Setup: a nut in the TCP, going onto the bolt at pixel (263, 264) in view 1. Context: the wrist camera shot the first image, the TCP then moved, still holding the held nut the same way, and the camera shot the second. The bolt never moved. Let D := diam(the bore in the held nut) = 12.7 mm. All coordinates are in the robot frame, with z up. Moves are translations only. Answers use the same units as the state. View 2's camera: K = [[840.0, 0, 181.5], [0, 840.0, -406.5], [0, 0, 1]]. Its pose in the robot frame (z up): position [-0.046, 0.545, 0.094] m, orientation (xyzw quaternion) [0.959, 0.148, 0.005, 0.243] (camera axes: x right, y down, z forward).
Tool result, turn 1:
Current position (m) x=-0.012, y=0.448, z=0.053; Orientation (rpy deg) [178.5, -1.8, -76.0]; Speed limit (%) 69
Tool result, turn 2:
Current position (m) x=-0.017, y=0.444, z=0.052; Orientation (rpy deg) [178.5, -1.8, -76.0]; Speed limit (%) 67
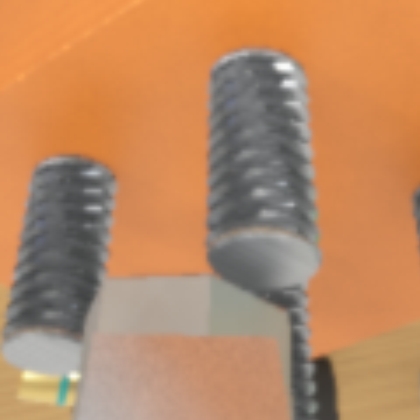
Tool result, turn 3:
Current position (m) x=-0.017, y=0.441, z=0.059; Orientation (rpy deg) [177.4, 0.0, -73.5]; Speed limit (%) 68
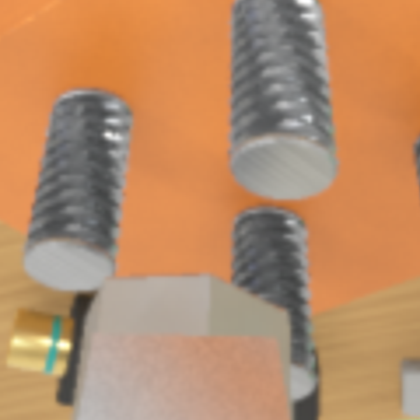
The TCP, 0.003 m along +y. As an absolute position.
x=-0.017, y=0.444, z=0.059

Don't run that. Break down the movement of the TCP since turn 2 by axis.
x=0.000, y=-0.003, z=0.007
